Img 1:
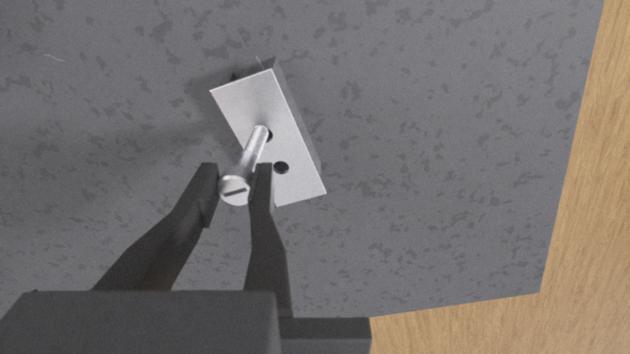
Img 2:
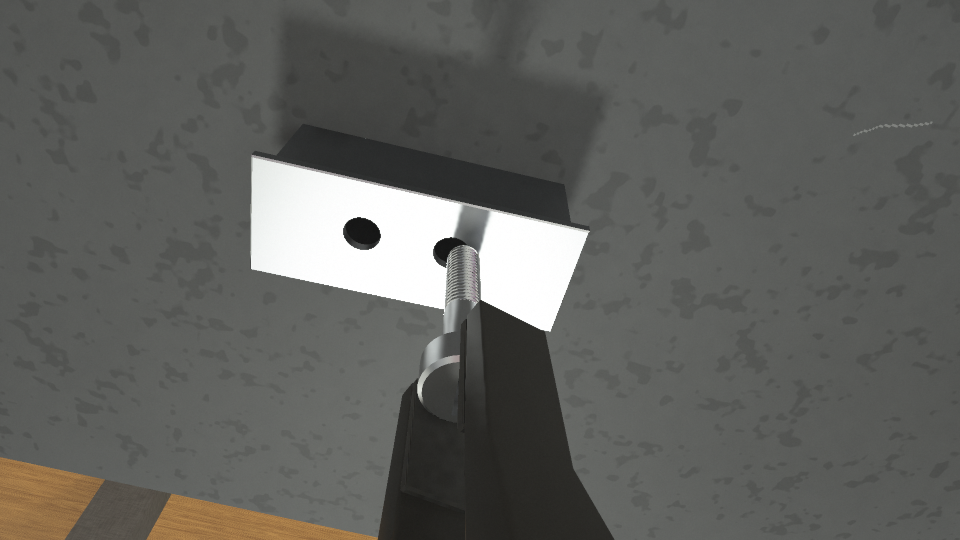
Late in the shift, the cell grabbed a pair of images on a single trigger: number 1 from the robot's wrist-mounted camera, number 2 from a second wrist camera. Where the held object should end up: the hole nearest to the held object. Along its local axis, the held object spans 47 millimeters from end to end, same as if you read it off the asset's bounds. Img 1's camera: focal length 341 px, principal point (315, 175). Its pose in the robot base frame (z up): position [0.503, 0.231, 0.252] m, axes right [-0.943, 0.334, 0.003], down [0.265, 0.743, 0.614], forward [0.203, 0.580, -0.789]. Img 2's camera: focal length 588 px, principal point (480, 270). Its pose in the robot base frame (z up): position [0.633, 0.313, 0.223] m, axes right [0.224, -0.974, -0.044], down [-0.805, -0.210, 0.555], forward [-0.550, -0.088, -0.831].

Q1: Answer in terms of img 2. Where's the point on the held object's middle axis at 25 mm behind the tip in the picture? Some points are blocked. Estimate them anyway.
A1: (462, 318)
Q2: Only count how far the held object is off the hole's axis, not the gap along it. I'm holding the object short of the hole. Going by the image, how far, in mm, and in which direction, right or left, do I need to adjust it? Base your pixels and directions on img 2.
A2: 3.1 mm, left
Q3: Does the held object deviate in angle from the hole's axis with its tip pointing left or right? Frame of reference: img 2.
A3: left
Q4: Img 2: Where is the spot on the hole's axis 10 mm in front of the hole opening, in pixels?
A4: (447, 276)
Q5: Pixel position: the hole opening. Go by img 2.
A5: (451, 253)
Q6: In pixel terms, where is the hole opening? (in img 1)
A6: (264, 135)
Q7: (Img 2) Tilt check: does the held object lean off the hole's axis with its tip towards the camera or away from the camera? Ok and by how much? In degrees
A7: away, 4°
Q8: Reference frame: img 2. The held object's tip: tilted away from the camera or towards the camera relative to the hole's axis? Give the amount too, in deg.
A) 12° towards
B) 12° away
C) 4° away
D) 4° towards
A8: C
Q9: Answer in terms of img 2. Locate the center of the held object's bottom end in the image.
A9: (463, 259)
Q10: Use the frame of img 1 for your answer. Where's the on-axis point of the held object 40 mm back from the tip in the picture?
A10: (239, 181)
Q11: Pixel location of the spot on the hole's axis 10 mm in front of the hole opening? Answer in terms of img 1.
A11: (261, 146)
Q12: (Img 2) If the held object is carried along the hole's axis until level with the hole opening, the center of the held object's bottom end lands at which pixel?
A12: (464, 255)
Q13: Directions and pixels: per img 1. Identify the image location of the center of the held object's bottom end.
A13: (260, 131)
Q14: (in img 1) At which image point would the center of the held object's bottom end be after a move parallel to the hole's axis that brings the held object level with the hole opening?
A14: (261, 130)
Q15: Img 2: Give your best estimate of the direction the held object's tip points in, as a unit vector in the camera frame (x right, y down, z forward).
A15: [-0.02, -0.50, 0.87]
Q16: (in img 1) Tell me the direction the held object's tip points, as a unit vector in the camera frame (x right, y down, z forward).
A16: [0.09, -0.60, 0.80]
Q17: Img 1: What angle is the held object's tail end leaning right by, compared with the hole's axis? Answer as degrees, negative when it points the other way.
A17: -5
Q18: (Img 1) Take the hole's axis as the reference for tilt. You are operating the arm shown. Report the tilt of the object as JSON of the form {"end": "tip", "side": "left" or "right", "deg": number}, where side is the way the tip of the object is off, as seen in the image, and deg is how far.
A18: {"end": "tip", "side": "right", "deg": 5}
